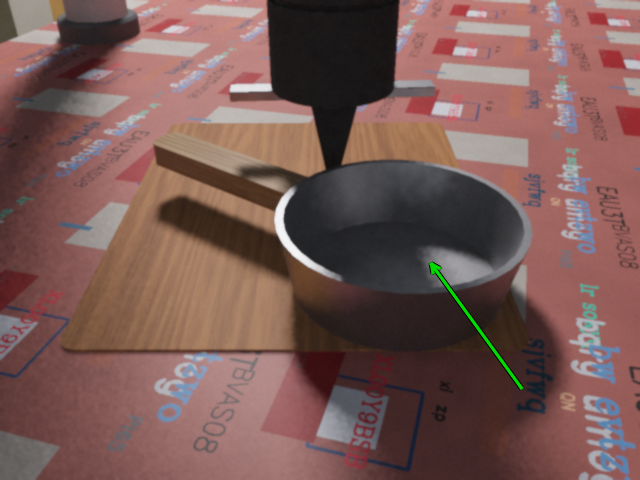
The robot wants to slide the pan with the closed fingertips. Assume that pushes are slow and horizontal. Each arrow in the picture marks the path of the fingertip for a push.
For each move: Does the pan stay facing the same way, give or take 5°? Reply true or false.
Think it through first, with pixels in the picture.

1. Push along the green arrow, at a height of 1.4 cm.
Center of mass: (380, 250)
Path: (521, 388) to (431, 264)
Looking along the push, its line passes 2.0 cm right of the center of mass.
Pushing on the right turns it counterclockwise.
Answer: false
